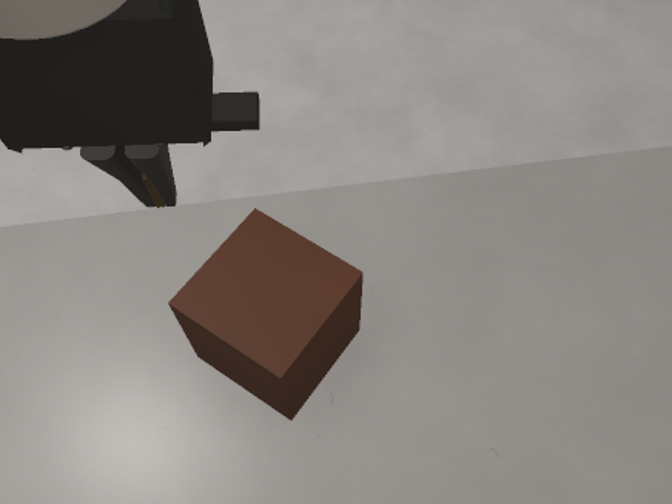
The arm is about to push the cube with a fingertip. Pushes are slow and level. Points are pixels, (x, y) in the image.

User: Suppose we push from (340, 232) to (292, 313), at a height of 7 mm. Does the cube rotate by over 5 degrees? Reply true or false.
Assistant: false
